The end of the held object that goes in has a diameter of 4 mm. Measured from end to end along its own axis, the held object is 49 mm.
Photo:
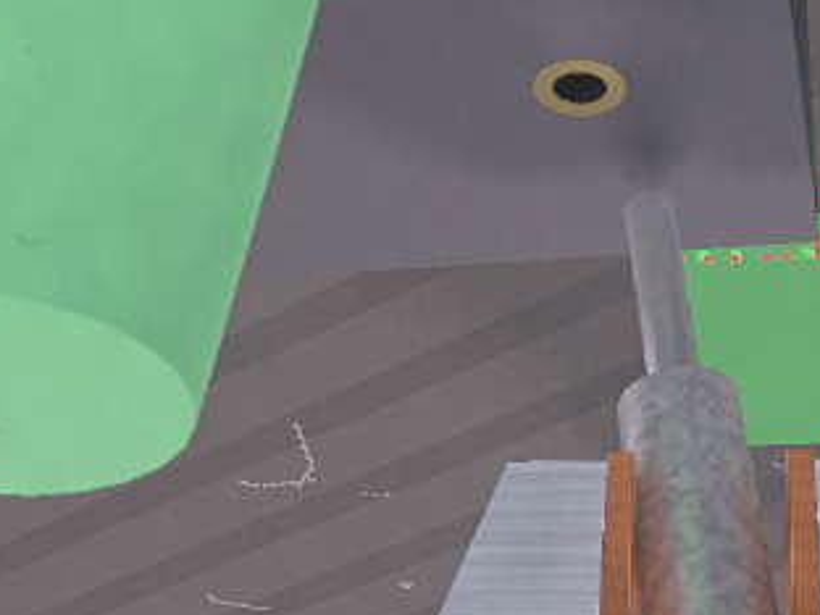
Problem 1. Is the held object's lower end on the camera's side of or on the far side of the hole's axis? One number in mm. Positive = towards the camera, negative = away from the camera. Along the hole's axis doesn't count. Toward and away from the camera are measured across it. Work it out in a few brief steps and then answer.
Tip at [648, 202], hole at [579, 87]
Gap along the axis ≈ 2.4 mm
Pushed straight in, it lands at [648, 176]
Its miss has a component of 86.8 px away from the camera
Scale that way ≈ 7.31 px/mm
Offset = 86.8 / 7.31 = 11.9 mm
=> -11.9
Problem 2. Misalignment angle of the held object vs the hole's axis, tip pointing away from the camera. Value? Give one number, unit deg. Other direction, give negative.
6
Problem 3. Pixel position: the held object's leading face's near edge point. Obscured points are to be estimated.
[648, 191]
